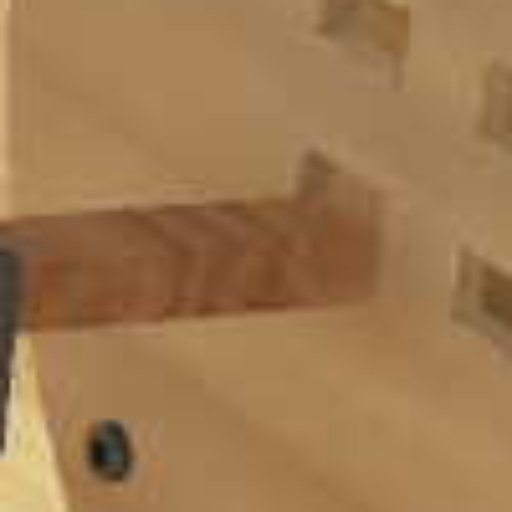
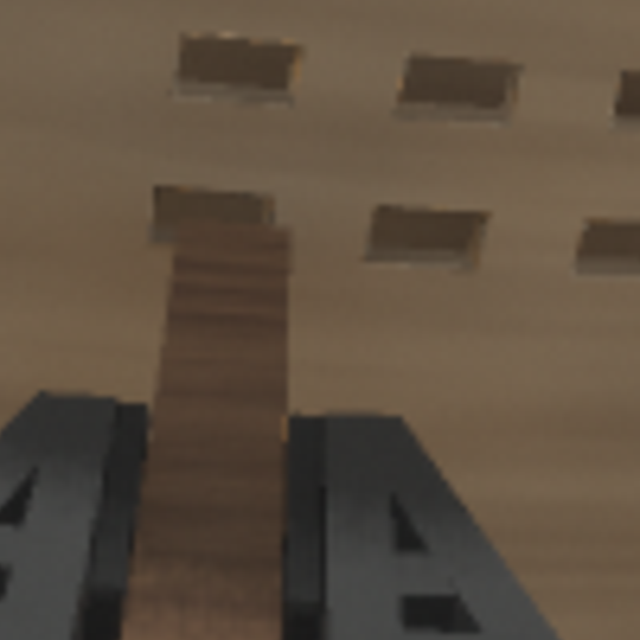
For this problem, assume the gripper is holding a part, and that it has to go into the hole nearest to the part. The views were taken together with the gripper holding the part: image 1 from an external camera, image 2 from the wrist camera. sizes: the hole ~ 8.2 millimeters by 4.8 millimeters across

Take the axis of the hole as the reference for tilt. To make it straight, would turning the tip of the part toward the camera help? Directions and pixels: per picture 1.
No
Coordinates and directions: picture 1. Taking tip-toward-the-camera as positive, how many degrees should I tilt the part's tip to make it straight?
-4.0 degrees
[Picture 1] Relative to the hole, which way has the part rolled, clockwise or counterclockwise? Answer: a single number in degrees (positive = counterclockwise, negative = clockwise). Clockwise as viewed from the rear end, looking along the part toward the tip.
5.2
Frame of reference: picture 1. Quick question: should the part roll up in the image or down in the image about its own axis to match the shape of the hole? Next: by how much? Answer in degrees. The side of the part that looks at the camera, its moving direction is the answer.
Down, 5.2°
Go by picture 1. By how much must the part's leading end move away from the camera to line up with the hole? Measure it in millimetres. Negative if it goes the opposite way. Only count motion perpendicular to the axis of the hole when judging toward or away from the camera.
0.6
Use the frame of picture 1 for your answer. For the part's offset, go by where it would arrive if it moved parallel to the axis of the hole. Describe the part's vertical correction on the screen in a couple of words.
Move it up
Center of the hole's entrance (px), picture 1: (338, 207)
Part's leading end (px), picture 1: (343, 248)
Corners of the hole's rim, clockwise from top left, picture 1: (304, 147), (383, 197), (373, 267), (295, 216)
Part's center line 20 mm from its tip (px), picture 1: (66, 270)
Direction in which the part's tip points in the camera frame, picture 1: [0.88, -0.08, 0.48]
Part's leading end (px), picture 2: (232, 250)
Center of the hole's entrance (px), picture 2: (210, 220)
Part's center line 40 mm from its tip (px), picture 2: (205, 582)
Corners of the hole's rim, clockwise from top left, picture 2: (158, 186), (273, 198), (262, 253), (148, 242)
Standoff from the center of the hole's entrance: 0.7 mm
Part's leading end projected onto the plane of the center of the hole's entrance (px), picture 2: (231, 245)
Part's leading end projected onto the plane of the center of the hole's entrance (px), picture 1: (352, 246)
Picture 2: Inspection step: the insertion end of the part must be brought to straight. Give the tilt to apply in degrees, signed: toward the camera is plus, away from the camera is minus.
4.3°
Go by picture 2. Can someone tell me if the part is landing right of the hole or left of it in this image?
It's landing right of it.
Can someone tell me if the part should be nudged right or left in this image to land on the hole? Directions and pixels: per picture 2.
It should be nudged left.
